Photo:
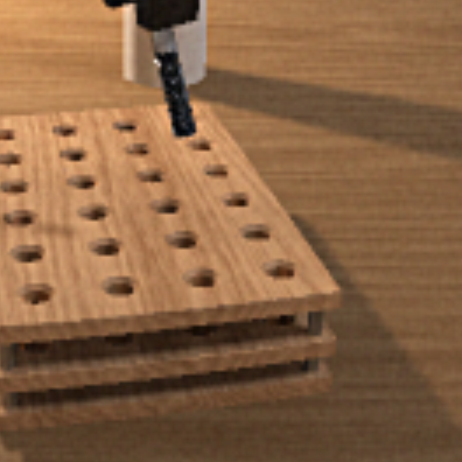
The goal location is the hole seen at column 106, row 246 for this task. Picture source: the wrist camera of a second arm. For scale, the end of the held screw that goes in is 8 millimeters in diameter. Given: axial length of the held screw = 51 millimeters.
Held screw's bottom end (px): (185, 135)
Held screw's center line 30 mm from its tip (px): (163, 41)
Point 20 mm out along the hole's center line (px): (105, 191)
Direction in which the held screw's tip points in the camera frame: [0.24, 0.96, 0.11]
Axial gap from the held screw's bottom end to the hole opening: 39 mm
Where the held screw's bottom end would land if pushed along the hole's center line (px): (183, 247)

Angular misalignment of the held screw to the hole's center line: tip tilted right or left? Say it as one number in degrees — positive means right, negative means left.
13

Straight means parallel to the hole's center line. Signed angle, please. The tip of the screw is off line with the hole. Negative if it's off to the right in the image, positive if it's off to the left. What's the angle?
-13°

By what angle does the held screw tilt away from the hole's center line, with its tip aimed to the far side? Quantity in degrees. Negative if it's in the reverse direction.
-11

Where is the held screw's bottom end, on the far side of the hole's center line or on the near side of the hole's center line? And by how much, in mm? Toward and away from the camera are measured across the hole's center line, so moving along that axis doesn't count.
Unclear from this view: somewhere between 7 mm to the near side and 3 mm to the far side. A closer look or another angle would help.
